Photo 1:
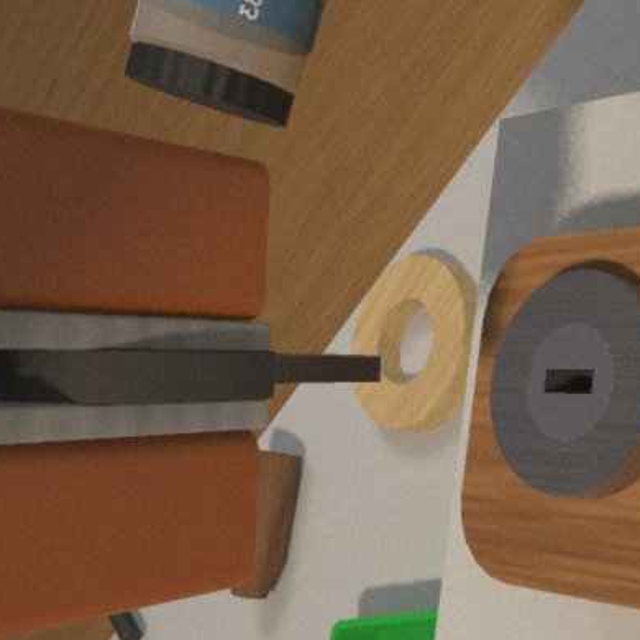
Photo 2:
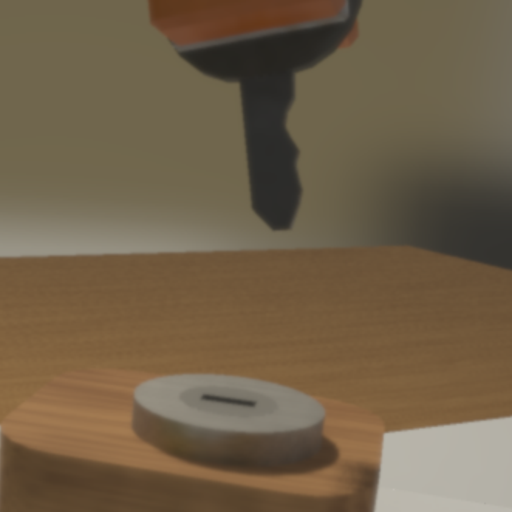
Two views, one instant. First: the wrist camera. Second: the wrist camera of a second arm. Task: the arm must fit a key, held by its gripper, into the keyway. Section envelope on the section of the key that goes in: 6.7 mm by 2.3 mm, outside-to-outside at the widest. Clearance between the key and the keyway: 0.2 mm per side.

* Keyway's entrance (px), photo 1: [568, 381]
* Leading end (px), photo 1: [373, 367]
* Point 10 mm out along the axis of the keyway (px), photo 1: [500, 366]
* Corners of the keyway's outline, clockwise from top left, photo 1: [546, 368], [594, 369], [591, 394], [543, 392]
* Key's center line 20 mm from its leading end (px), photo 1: [207, 367]
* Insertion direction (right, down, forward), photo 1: [0.65, 0.16, 0.74]
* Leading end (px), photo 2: [282, 230]
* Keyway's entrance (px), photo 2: [228, 400]
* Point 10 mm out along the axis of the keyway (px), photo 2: [236, 325]
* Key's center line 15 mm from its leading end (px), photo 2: [270, 109]
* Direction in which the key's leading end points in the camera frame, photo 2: [0.11, 0.99, 0.06]
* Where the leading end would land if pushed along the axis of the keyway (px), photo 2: [262, 401]
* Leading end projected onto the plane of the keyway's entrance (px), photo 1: [538, 399]
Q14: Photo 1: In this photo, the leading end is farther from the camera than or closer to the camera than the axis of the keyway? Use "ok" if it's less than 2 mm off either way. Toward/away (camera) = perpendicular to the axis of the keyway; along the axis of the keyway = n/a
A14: Farther
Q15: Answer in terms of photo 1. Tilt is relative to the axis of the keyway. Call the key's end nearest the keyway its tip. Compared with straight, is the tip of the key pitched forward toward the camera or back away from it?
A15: The tip is pitched back away from the camera.
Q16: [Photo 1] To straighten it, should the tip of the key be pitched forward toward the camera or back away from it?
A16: The tip should be pitched forward toward the camera.
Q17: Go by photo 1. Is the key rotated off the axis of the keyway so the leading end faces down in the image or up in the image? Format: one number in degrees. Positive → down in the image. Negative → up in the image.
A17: -7
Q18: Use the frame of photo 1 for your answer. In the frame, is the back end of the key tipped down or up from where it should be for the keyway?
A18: down
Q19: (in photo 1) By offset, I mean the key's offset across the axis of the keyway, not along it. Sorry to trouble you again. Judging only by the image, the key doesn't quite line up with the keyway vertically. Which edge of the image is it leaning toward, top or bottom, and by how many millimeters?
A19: Bottom, 2.6 mm
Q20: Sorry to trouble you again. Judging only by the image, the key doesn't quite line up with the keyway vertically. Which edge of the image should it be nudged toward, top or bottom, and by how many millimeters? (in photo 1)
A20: Top, 2.6 mm
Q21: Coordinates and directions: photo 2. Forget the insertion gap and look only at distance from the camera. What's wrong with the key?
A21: Too far from the camera.
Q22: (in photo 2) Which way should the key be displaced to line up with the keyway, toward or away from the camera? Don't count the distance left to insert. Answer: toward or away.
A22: toward
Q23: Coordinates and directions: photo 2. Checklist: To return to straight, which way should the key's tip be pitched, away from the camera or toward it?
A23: The tip should be pitched 10° away from the camera.
